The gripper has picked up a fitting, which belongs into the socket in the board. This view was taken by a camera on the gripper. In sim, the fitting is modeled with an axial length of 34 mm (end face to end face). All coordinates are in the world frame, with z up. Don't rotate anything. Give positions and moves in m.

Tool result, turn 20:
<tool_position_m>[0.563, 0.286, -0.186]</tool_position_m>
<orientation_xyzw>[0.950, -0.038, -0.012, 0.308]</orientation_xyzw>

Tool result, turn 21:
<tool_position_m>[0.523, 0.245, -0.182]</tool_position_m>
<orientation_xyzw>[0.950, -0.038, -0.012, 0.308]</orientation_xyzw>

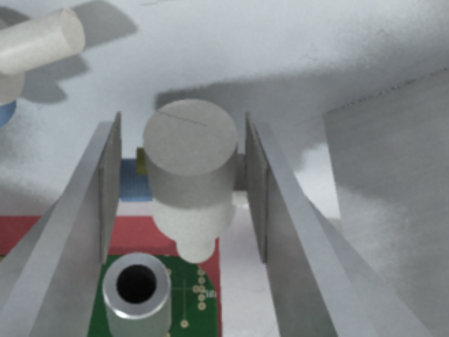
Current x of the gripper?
0.523
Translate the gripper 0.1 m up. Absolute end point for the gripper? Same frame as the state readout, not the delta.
[0.523, 0.245, -0.082]
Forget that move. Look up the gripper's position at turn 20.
[0.563, 0.286, -0.186]
